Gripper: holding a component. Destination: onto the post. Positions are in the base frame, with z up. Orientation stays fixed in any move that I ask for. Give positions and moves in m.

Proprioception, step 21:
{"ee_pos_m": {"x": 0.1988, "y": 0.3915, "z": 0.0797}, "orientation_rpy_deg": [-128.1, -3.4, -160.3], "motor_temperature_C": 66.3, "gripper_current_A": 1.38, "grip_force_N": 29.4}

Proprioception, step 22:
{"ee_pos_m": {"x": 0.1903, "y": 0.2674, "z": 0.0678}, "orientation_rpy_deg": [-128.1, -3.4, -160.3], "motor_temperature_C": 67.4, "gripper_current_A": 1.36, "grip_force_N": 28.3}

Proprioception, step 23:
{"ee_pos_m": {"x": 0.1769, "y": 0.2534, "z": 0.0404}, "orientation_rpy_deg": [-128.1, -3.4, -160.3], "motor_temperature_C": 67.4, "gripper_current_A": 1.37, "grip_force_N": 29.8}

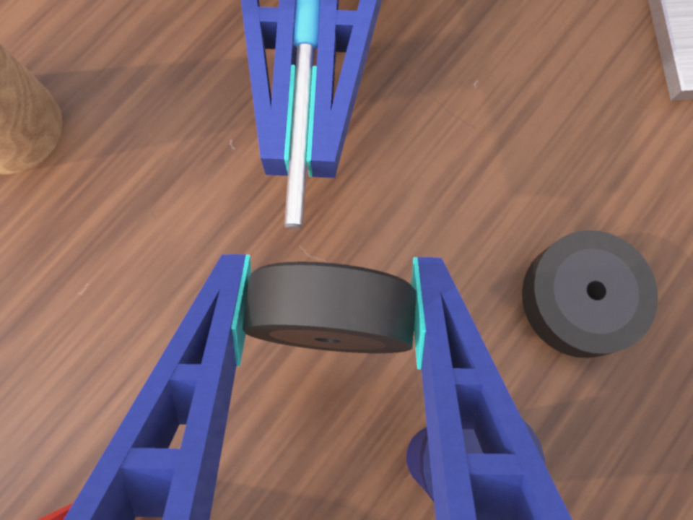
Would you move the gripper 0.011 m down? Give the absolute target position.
{"x": 0.1769, "y": 0.2534, "z": 0.0294}
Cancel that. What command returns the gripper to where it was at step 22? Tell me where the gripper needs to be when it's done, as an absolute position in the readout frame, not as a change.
{"x": 0.1903, "y": 0.2674, "z": 0.0678}
